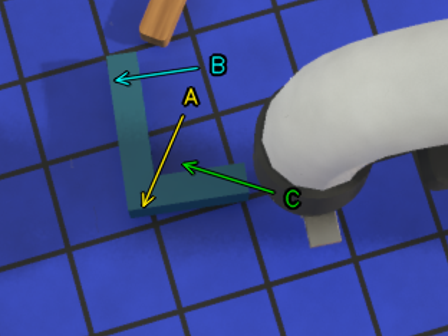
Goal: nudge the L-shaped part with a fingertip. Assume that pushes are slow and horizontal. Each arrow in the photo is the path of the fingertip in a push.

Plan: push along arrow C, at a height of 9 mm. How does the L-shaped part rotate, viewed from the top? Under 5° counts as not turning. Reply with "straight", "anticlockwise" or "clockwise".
straight
